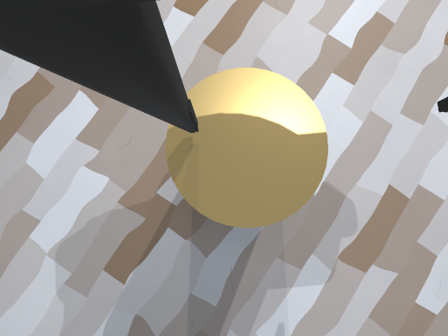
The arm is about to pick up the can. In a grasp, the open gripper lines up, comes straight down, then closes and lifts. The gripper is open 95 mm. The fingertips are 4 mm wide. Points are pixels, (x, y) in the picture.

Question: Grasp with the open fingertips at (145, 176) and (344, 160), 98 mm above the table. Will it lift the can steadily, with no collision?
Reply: Yes.
